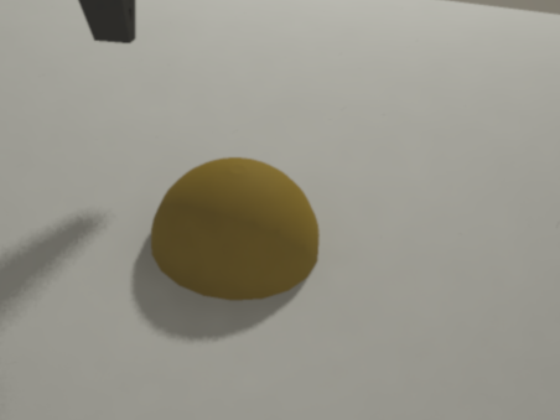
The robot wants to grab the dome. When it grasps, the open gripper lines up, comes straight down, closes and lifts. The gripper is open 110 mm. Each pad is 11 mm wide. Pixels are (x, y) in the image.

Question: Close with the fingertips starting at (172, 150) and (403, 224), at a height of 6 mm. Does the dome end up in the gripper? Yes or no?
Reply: No
